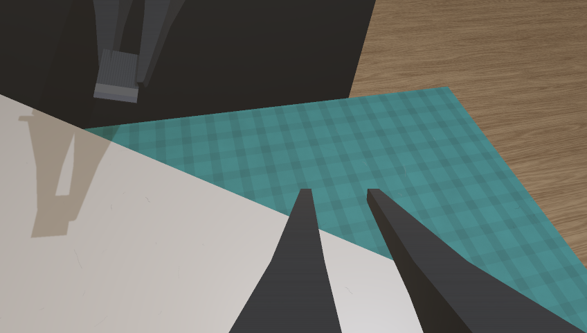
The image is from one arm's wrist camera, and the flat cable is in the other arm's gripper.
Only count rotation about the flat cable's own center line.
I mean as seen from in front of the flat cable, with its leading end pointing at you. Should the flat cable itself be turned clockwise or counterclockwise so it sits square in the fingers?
Counterclockwise
